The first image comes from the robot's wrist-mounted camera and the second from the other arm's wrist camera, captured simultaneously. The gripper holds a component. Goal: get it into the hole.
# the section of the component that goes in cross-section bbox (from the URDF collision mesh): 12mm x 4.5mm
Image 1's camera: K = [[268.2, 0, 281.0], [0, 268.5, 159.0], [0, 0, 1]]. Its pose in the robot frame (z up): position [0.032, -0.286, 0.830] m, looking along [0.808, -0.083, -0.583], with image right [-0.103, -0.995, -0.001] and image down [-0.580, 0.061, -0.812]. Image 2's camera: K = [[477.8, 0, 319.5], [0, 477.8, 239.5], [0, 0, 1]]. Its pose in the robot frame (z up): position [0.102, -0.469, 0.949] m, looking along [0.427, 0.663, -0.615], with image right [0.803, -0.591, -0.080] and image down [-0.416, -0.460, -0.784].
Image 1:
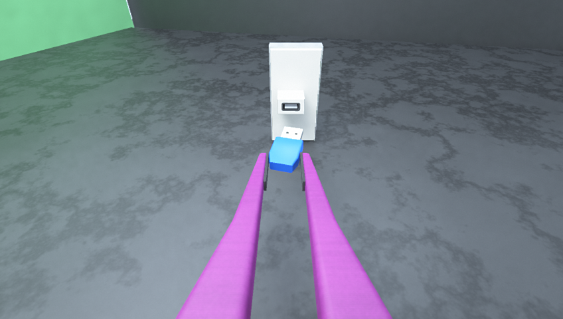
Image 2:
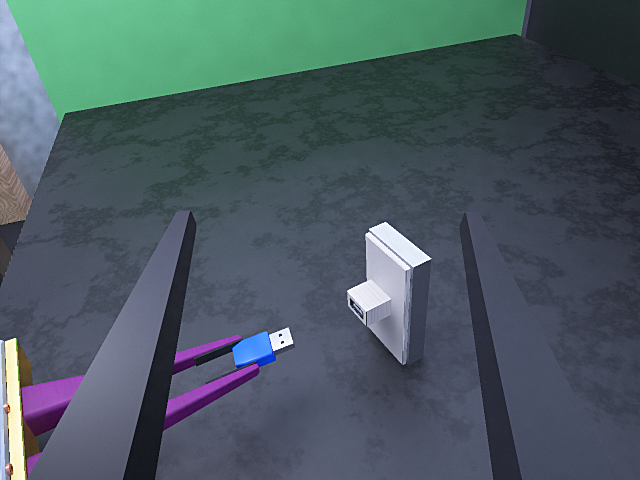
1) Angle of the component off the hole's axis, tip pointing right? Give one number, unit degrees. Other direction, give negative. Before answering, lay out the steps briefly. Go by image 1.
Tip at [293, 130]
30 mm back along its center line: [282, 163]
If it were straight, that would be at [295, 157]
The difference has a component of 13.4 px left
At about 1.82 px/mm, that's 13.4 / 1.82 = 7.4 mm
Its rear end leans asin(7.4 / 30) = 14° that way, so its tip points right
Answer: 14
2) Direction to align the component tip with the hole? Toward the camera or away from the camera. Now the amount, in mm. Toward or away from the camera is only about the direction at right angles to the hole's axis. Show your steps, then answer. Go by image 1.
Image 1: tip at [293, 130], hole at [290, 106]
Image 2: tip at [292, 337], hole at [356, 308]
Let g be the gap along the axis, d the offset away from image 1's camera, and s the offset to the right in image 1
s ≈ 1.2 mm
In image 1 it looks 14.7 mm out along the axis: 0.42 g + 0.91 d - 0.01 s = 14.7
In image 2 it looks 39.0 mm out along the axis: 0.93 g + 0.26 d - 0.24 s = 39.0
Solving: g = 43.3 mm, d = -3.8 mm
Answer: away, 3.8 mm
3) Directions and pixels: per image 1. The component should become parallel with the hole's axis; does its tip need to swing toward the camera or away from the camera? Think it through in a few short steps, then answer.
Tip at [293, 130]
30 mm back along its center line: [282, 163]
If it were straight, that would be at [295, 157]
The difference has a component of 6.5 px away from the camera
At about 1.47 px/mm, that's 6.5 / 1.47 = 4.4 mm
Its rear end leans asin(4.4 / 30) = 8° that way, so its tip points toward the camera
Answer: away
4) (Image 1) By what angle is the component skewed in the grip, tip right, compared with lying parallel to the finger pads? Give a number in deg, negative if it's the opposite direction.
14
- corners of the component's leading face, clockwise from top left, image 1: [284, 126], [303, 128], [302, 134], [284, 131]
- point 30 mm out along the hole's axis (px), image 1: [291, 125]
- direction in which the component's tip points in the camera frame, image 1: [0.25, -0.69, 0.68]
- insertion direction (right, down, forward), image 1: [0.01, -0.58, 0.81]
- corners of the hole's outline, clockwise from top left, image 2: [350, 299], [362, 312], [362, 317], [351, 305]
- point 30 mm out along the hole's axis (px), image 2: [312, 330]
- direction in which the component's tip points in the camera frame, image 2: [0.93, -0.35, 0.07]
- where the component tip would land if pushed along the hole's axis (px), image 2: [357, 305]
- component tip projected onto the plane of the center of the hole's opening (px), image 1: [292, 102]
